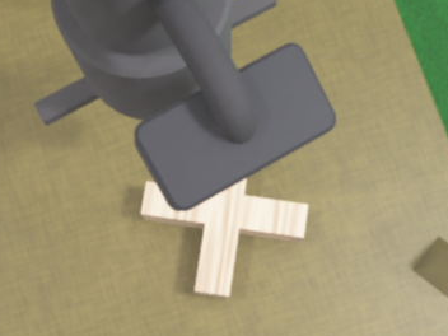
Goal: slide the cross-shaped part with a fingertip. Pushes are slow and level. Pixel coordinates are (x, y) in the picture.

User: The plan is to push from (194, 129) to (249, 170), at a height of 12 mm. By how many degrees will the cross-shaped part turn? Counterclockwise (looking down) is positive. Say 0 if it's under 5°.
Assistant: -29
